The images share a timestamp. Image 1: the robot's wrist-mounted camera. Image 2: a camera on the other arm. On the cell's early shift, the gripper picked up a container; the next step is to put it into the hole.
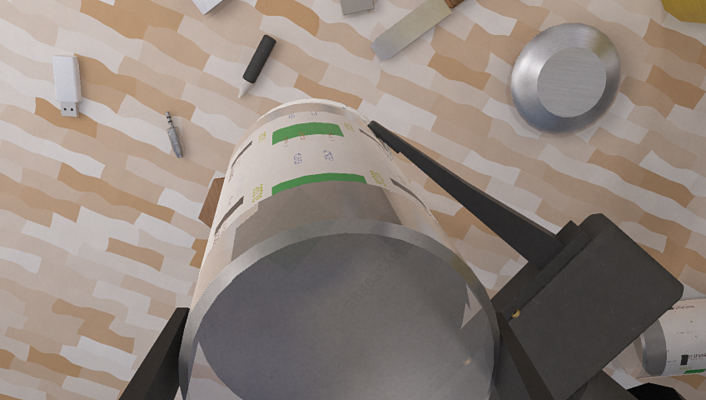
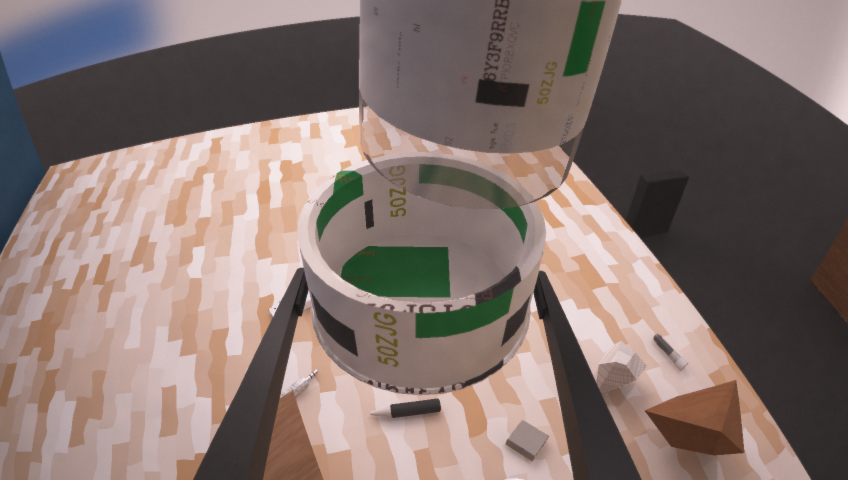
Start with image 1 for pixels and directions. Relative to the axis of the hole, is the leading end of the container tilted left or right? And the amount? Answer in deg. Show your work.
Leading end at (309, 183)
50 mm back along its center line: (318, 229)
If it were straight, that would be at (301, 230)
The difference has a component of 16.4 px right
At about 3.2 px/mm, that's 16.4 / 3.2 = 5.1 mm
Its back end leans asin(5.1 / 50) = 6° that way, so its leading end points left
Answer: 6° left
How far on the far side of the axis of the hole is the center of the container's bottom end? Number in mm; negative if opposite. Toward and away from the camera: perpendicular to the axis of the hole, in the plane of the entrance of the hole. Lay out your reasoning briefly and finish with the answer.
Image 1: leading end at (309, 183), hole at (311, 204)
Image 2: leading end at (466, 142), hole at (421, 216)
Let g be the gap along the axis, d the offset away from image 1's camera, and s the offset to the right in image 1
s ≈ -2.0 mm
In image 1 it looks -8.3 mm out along the axis: 0.33 g + 0.94 d + 0.01 s = -8.3
In image 2 it looks 22.3 mm out along the axis: 0.78 g - 0.32 d - 0.54 s = 22.3
Solving: g = 20.6 mm, d = -16.0 mm
Answer: -16.0
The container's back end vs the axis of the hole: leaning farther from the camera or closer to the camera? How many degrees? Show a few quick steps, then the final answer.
If it were straight, the container would be seen about 17° from end-on
It's seen about 17° from end-on
Its back end leans 17 - 17 = 0°
Answer: 0°
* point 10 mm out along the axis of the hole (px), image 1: (310, 212)
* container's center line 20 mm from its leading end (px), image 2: (475, 83)
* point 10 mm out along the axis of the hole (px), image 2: (422, 189)
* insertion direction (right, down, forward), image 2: [-0.01, 0.75, 0.66]
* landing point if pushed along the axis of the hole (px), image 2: (462, 198)
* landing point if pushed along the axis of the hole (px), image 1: (312, 168)
